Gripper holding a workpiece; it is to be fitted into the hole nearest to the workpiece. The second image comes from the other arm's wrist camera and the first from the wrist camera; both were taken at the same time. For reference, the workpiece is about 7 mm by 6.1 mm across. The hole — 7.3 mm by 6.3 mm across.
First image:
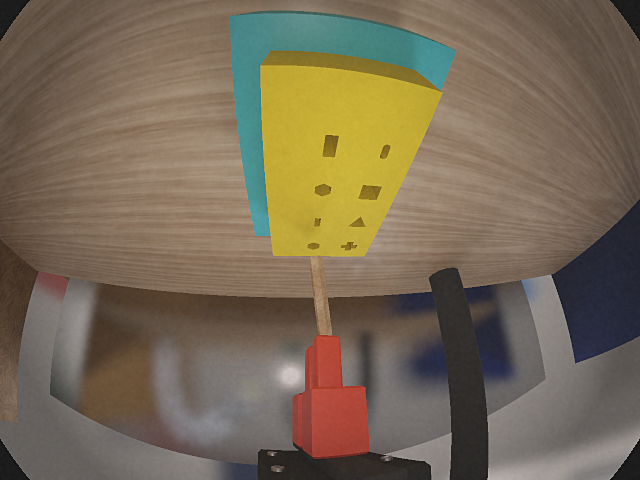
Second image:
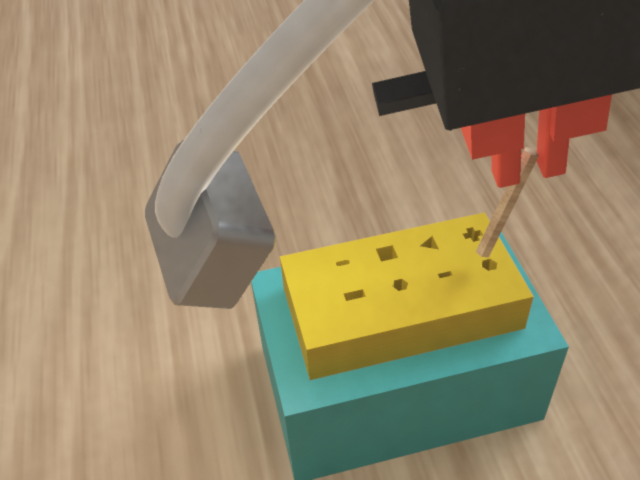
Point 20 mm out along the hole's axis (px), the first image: (315, 280)
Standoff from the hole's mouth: 9 mm
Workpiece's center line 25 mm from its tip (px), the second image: (505, 206)
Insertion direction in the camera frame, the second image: [0.04, 0.68, 0.73]
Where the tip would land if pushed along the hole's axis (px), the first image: (314, 242)
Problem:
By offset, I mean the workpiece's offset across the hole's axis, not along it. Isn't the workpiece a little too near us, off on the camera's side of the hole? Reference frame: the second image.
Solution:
Yes
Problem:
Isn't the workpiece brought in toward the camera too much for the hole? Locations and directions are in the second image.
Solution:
Yes
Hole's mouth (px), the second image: (489, 264)
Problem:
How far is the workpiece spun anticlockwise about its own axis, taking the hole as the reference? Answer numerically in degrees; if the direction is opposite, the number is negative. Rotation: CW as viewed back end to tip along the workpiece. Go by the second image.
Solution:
-7.7
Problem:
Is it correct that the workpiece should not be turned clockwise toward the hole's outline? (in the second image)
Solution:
Yes
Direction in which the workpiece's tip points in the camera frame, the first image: [-0.12, -0.97, 0.22]
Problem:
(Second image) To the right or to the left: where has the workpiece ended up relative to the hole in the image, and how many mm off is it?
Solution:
To the left, 4 mm
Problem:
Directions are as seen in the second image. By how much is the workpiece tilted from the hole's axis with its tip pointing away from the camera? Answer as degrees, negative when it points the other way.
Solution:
-15.6
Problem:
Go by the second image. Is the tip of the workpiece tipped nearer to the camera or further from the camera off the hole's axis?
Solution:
Nearer
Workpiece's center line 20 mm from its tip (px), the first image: (320, 296)
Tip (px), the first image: (315, 256)
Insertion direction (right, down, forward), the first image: [-0.06, -0.84, 0.54]
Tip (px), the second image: (482, 252)
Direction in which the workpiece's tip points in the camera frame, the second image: [-0.26, 0.79, 0.56]
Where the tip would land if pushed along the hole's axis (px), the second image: (480, 266)
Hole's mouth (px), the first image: (313, 246)
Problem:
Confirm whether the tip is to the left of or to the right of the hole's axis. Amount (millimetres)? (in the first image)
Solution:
1 mm right
